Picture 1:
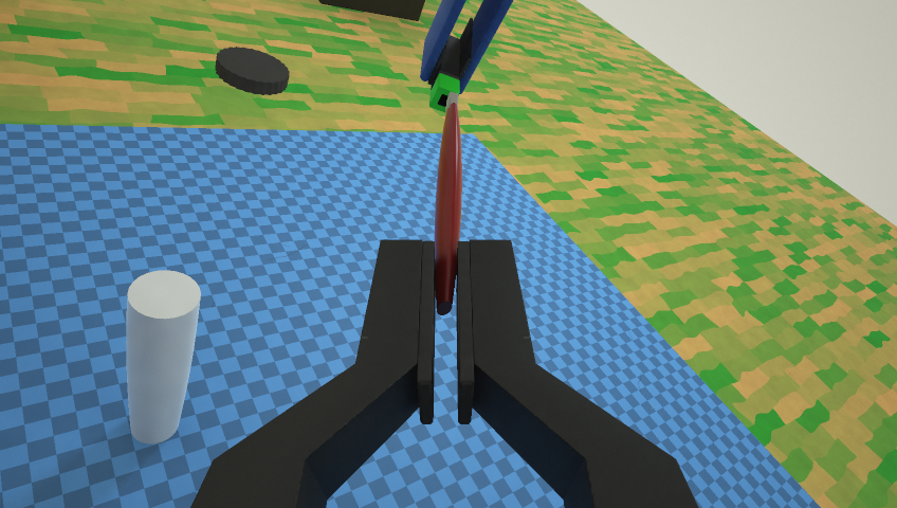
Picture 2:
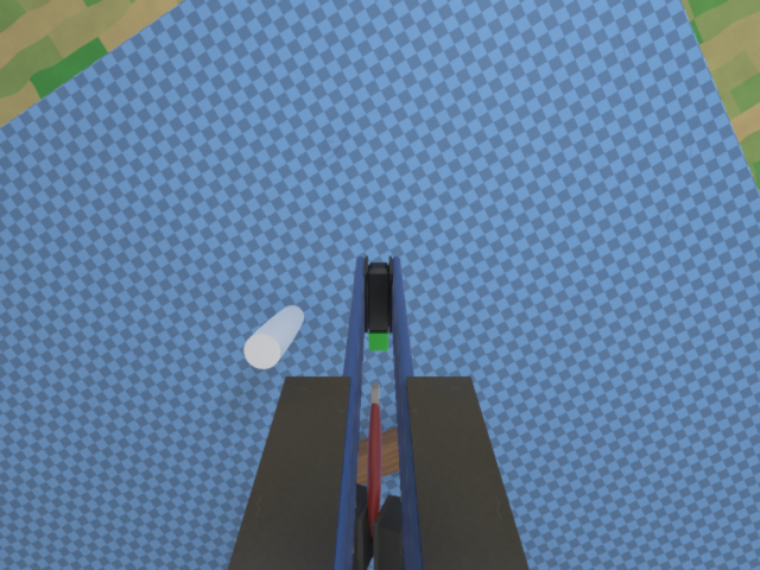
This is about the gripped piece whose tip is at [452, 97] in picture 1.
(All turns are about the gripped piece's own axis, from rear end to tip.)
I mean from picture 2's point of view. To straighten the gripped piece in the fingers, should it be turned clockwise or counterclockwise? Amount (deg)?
16° clockwise

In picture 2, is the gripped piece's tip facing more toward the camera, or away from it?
Toward

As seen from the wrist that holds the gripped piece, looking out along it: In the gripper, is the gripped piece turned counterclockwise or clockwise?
Clockwise
